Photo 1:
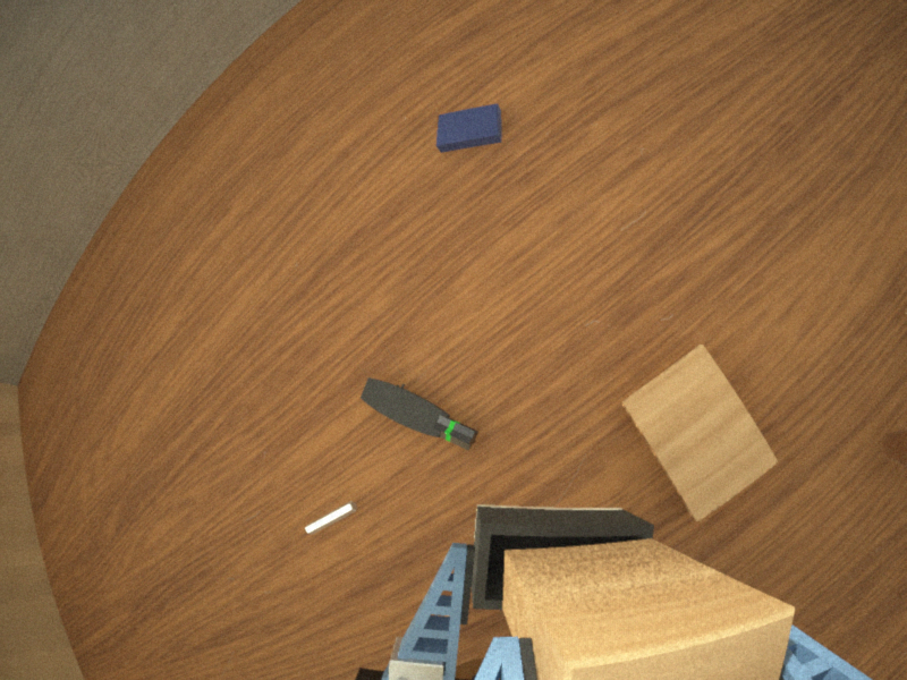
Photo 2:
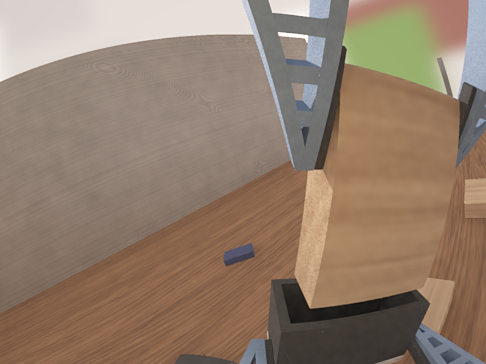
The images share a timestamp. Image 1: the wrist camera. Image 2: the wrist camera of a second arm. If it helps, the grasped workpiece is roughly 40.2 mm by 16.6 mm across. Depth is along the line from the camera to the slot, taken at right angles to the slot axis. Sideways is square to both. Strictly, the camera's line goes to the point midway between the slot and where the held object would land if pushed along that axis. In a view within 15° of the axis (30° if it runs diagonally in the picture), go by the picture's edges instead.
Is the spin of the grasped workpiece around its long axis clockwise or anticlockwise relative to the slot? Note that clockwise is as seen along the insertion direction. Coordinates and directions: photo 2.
Anticlockwise
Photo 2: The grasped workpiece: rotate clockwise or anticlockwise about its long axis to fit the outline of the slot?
Clockwise
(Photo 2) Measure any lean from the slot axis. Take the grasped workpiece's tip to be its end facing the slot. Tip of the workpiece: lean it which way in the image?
Right
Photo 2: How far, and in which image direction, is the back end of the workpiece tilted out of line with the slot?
2.5° to the right
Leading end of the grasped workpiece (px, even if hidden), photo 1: (579, 574)
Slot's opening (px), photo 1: (566, 569)
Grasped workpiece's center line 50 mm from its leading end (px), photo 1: (667, 663)
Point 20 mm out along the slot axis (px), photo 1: (586, 596)
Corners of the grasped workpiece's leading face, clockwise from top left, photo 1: (507, 552), (647, 541), (643, 591), (505, 605)
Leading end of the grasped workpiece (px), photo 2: (361, 285)
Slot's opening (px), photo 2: (351, 295)
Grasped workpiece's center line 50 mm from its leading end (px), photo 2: (392, 115)
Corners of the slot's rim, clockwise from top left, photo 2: (281, 283), (391, 271), (419, 300), (290, 323)
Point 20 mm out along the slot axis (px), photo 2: (364, 237)
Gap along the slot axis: 4 mm
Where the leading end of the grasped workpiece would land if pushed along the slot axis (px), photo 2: (359, 294)
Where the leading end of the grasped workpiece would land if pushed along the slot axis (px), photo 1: (576, 570)
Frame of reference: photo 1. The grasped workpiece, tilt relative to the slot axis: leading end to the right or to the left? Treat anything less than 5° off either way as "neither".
neither
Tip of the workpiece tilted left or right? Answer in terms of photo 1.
Left
